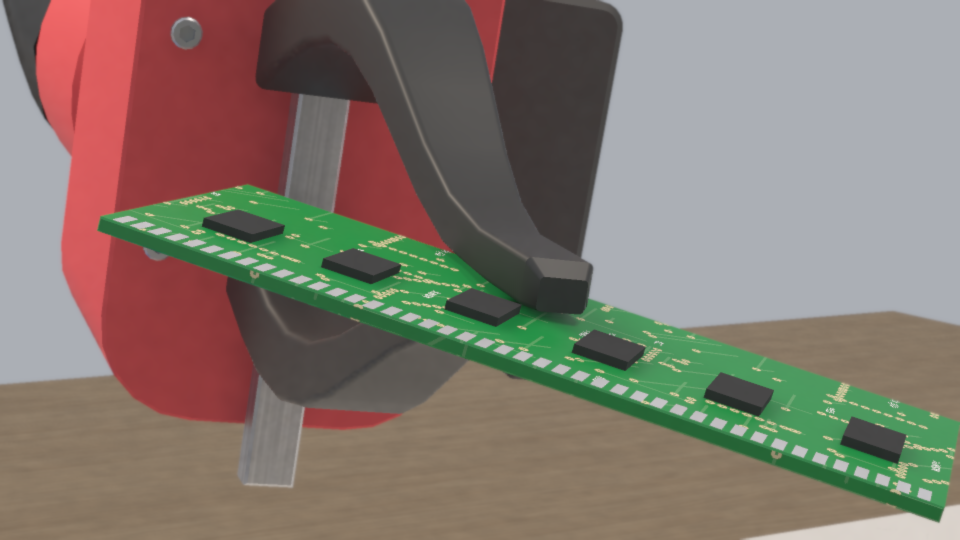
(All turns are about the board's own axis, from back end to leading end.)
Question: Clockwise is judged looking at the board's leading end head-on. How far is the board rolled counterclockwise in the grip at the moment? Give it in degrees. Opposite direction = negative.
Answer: -7
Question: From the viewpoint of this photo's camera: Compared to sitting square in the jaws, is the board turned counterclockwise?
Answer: No
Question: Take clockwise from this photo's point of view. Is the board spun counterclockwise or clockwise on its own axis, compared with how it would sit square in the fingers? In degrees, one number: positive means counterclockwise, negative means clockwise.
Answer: -7
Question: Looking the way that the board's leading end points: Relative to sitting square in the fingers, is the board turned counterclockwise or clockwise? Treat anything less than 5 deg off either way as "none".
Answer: Counterclockwise
